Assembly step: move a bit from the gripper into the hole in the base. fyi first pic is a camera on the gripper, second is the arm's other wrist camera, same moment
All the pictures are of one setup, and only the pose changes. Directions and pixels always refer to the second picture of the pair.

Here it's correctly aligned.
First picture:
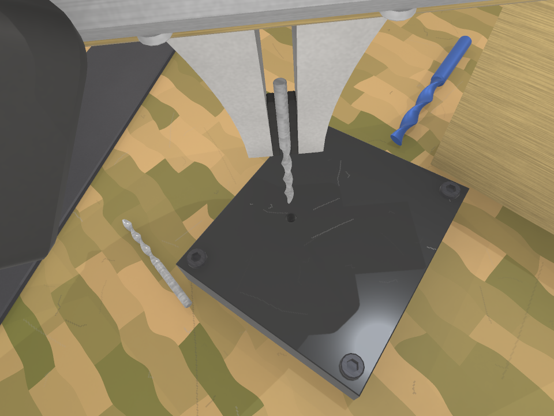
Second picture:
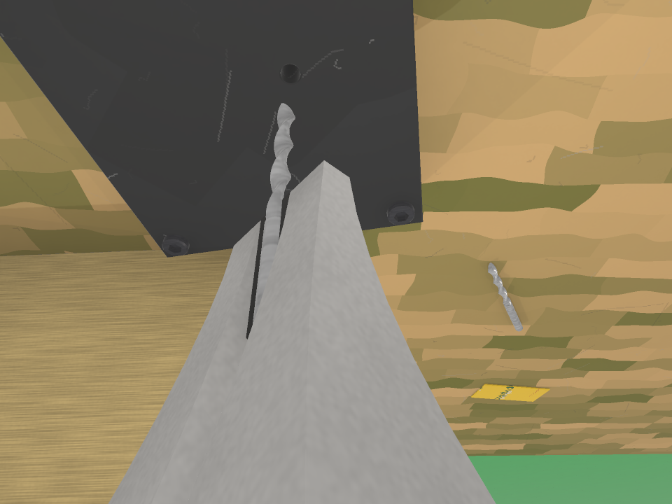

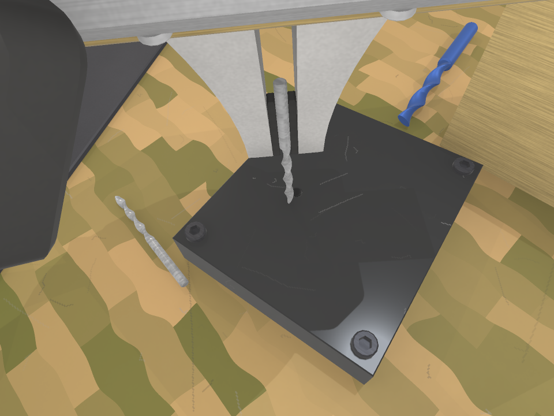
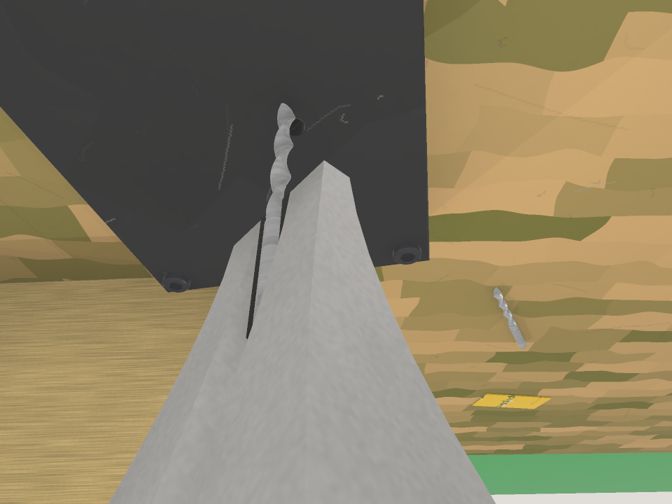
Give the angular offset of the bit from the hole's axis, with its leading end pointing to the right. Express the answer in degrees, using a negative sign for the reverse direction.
0
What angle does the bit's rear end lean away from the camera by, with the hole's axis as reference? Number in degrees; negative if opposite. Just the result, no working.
-2
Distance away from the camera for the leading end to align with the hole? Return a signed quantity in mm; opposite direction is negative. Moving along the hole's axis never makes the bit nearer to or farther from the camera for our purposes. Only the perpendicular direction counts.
+4.1
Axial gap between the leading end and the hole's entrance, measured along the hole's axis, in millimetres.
0.8 mm

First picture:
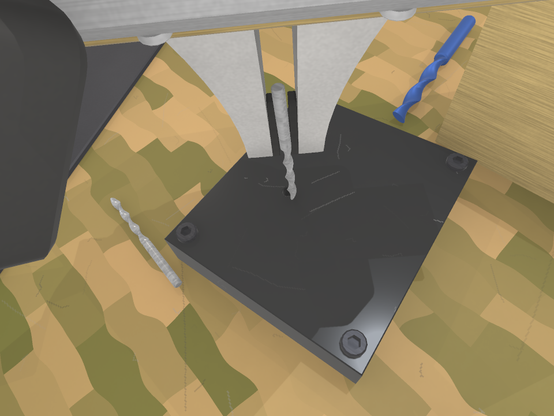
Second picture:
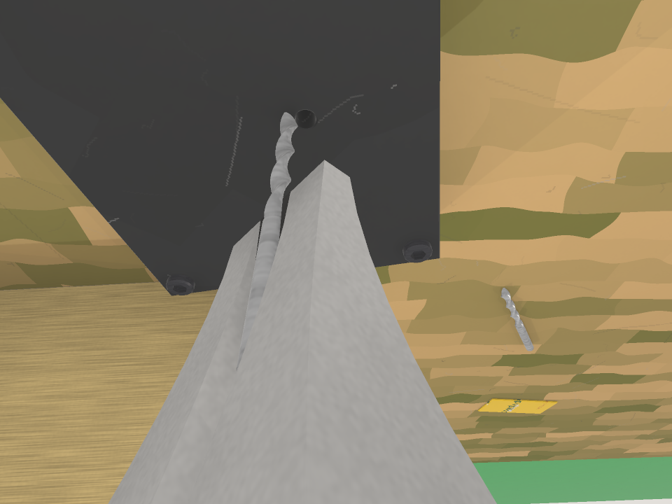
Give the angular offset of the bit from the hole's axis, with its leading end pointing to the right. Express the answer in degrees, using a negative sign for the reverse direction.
+3
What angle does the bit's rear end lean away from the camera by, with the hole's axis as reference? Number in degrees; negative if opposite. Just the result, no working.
-5
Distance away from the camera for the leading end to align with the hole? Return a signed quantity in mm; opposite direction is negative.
+0.2
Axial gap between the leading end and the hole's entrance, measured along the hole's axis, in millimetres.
0.3 mm

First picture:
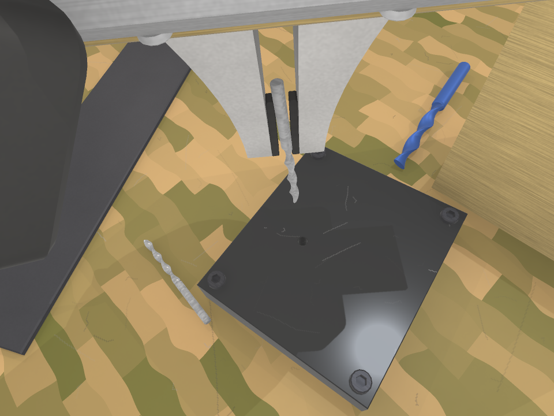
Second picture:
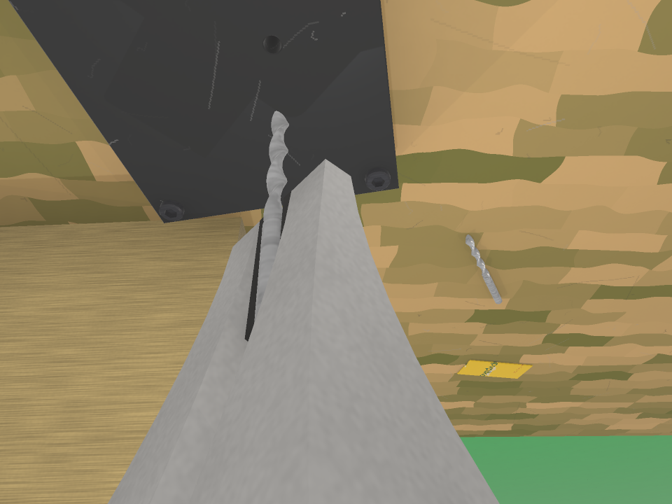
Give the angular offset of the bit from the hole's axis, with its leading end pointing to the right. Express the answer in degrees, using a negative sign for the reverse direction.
-1
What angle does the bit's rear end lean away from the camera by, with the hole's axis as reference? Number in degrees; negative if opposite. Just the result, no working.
-3
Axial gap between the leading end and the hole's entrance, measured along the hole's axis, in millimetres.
26.3 mm

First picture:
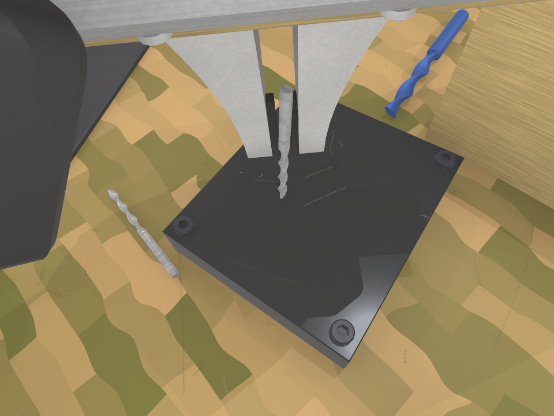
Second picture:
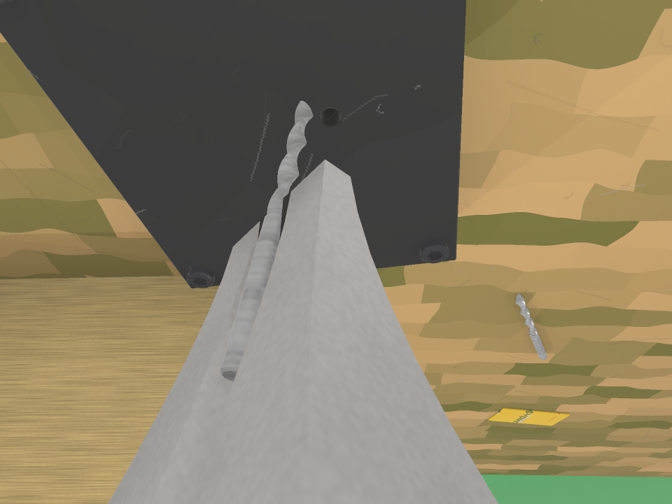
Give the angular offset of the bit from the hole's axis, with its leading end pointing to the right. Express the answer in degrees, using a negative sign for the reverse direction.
+6
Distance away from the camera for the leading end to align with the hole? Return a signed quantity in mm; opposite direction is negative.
+3.5
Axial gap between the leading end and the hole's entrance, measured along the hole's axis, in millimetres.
2.9 mm
